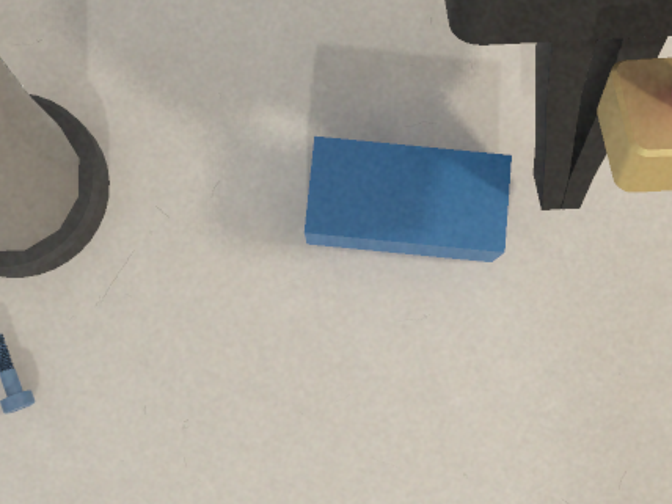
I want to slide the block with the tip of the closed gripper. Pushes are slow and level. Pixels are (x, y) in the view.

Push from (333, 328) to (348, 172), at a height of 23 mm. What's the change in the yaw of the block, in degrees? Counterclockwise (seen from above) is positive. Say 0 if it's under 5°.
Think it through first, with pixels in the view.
In the view, it goes mostly up.
The center of mass is at (405, 201).
The push's line passes left of the center of mass.
Pushing up, left of the center of mass, turns it clockwise.
Answer: -49
